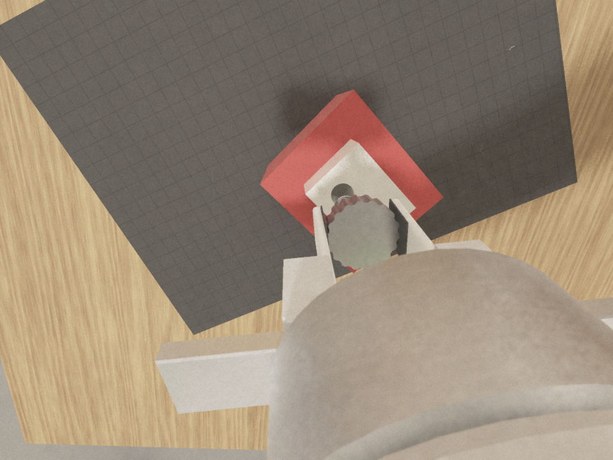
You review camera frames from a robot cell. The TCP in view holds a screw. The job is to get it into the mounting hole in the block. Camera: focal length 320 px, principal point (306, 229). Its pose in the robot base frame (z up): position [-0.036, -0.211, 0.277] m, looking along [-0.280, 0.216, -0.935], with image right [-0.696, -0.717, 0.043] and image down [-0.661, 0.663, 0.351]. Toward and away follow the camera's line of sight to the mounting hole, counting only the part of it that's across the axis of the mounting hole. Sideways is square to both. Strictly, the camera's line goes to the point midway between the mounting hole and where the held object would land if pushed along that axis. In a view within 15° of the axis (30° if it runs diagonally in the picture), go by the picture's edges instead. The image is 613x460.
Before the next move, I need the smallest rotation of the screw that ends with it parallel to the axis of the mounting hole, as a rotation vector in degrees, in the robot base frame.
[0, 0, 0]
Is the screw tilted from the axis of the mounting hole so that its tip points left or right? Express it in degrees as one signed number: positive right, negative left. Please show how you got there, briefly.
Tip at (345, 206)
30 mm back along its center line: (357, 226)
If it were straight, that would be at (356, 226)
The difference has a component of 0.7 px right
At about 2.41 px/mm, that's 0.7 / 2.41 = 0.3 mm
Its tail end leans asin(0.3 / 30) = 1° that way, so its tip points left
=> -1
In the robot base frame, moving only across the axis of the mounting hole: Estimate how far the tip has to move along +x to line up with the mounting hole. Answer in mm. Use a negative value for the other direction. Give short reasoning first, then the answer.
Move right ≈ 1.8 mm, along [-0.23, -0.97, 0.00]
Move to the far side ≈ 0.0 mm, along [-0.97, 0.23, 0.00]
x: 1.8 × -0.23 + 0.0 × -0.97 = -0.4 mm
=> -0.4
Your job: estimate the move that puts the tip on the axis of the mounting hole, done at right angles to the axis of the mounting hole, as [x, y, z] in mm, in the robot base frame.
[-0.4, -1.8, 0.0]
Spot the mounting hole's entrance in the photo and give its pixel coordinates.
(342, 194)
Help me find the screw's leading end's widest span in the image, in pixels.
23 px
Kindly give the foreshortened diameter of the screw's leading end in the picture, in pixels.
21 px
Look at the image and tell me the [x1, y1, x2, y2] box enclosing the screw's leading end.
[334, 195, 356, 217]
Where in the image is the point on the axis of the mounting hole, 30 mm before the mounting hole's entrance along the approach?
(351, 210)
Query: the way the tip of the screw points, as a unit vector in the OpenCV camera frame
[-0.05, -0.35, 0.94]
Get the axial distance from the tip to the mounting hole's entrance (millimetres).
20.2 mm
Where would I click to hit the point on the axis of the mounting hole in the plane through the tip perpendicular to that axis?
(348, 204)
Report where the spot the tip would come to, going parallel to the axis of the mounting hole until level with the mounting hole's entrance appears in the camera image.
(339, 196)
